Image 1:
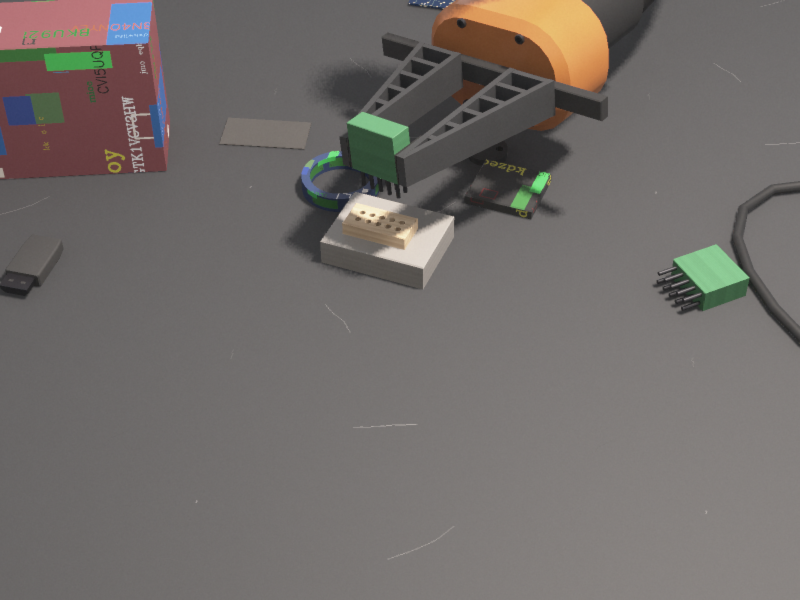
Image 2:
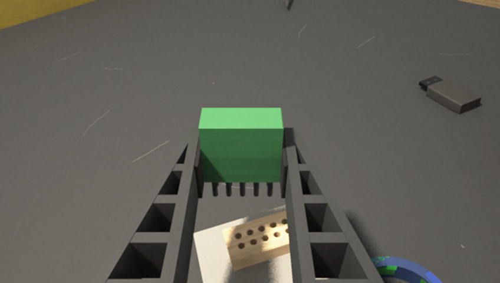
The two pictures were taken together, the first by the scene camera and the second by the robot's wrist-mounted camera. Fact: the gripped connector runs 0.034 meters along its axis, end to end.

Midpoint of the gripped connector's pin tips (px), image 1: (384, 188)
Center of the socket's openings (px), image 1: (380, 220)
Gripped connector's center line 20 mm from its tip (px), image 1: (380, 151)
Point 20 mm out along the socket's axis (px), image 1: (379, 186)
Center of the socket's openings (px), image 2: (263, 233)
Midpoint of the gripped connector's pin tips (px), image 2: (242, 189)
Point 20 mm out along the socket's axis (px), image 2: (258, 200)
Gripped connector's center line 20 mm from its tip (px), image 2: (241, 149)
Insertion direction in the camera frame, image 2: [0.12, 0.77, 0.62]
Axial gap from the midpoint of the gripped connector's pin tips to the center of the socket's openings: 23.6 mm
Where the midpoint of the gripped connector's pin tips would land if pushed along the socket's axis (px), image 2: (250, 228)
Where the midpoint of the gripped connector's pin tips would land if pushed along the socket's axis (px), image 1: (385, 227)
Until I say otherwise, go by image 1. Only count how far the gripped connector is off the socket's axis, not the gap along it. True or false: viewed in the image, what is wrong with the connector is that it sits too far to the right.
True
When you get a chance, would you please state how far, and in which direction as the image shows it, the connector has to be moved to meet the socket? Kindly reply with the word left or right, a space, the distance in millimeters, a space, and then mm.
left 2.5 mm
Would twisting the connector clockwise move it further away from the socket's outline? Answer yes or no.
Yes
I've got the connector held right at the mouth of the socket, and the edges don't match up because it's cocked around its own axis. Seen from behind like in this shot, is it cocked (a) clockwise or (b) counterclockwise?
a
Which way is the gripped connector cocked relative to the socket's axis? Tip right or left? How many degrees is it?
5° right
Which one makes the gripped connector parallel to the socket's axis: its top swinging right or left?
Right
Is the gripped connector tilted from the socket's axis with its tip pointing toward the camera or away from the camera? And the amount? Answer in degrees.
5° toward
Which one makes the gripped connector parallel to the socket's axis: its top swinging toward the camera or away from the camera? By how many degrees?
5° toward
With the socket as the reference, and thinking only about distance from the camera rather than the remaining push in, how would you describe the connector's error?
Closer to the camera than the target
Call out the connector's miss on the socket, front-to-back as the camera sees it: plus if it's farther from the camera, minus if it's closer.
-5.6 mm
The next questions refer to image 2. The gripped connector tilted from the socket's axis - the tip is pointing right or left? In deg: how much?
7° left
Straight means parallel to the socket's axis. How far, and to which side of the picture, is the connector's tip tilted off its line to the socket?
7° to the left
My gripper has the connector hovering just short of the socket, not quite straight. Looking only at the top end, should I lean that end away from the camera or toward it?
Away from the camera.
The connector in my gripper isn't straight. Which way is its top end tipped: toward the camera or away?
Toward the camera.
